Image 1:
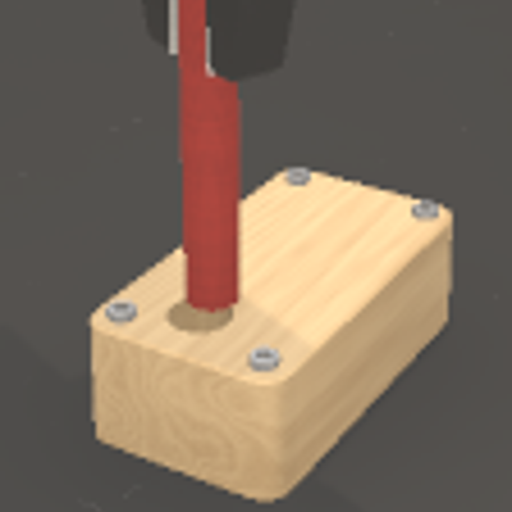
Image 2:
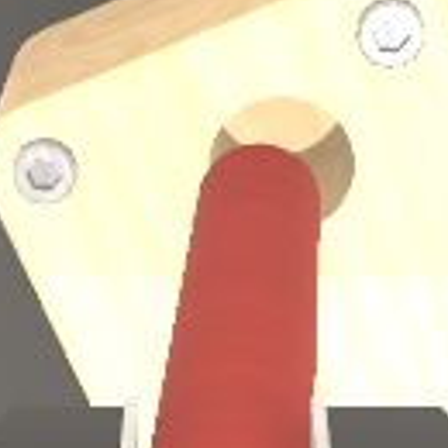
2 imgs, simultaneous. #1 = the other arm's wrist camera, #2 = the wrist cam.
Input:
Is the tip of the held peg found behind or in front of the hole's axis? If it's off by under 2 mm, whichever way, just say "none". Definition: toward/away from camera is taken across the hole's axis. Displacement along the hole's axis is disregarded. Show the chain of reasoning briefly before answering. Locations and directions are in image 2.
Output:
Image 2: leading end at (258, 202), hole at (281, 166)
Image 1: leading end at (212, 295), hole at (200, 314)
Let g be the gap along the axis, d the offset away from image 2's camera, and s the offset to the right in image 2
s ≈ -1.9 mm
In image 2 it looks 2.8 mm out along the axis: 0.33 g + 0.94 d + 0.02 s = 2.8
In image 1 it looks 3.3 mm out along the axis: 0.85 g + 0.3 d + 0.43 s = 3.3
Solving: g = 4.3 mm, d = 1.5 mm
Answer: none

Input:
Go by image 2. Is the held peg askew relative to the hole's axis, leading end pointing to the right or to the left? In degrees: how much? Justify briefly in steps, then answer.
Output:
Leading end at (258, 202)
30 mm back along its center line: (243, 345)
If it were straight, that would be at (258, 355)
The difference has a component of 15.1 px to the left
At about 14.71 px/mm, that's 15.1 / 14.71 = 1.0 mm
Its rear end leans asin(1.0 / 30) = 2° that way, so its leading end points to the right
Answer: 2° right

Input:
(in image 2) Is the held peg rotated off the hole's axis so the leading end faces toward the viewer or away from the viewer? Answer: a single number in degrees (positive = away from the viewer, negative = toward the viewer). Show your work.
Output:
If it were straight, the held peg would be seen about 20° from end-on
It's seen about 19° from end-on
Its rear end leans 20 - 19 = 1° toward the viewer, so its leading end points away from the viewer
Answer: 1

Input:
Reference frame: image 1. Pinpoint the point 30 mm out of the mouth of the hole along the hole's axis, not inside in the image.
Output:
(197, 166)

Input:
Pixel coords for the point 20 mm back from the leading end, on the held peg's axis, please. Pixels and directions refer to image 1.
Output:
(211, 199)

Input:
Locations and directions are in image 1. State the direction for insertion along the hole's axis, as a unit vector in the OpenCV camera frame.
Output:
[-0.01, 0.94, 0.34]

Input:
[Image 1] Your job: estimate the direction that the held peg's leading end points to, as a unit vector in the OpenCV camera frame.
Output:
[-0.02, 0.93, 0.38]

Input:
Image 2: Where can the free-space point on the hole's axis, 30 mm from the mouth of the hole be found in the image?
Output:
(285, 310)

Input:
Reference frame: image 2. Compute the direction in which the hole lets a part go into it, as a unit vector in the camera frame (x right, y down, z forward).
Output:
[0.10, -0.44, 0.89]

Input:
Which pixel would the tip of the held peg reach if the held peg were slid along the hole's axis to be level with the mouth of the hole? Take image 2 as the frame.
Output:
(258, 184)

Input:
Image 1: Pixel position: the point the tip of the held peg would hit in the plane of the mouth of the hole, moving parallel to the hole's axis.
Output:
(213, 316)
